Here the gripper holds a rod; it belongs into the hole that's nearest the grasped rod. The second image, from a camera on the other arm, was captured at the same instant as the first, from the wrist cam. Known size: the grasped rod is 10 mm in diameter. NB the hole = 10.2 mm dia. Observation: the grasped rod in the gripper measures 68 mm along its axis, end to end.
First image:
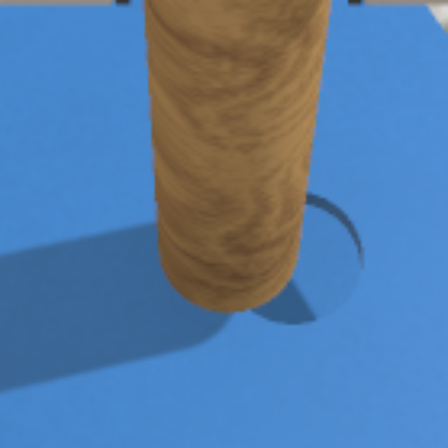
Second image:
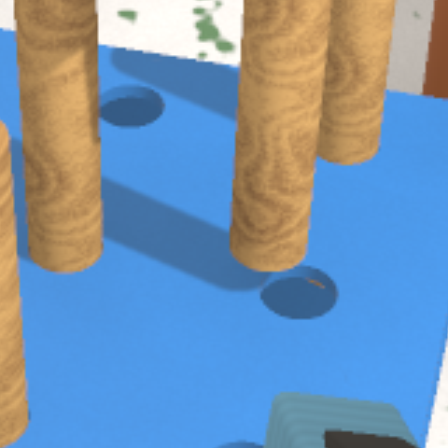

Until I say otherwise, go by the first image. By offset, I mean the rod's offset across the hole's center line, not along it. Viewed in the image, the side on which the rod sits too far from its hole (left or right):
Left

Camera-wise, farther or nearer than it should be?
Nearer
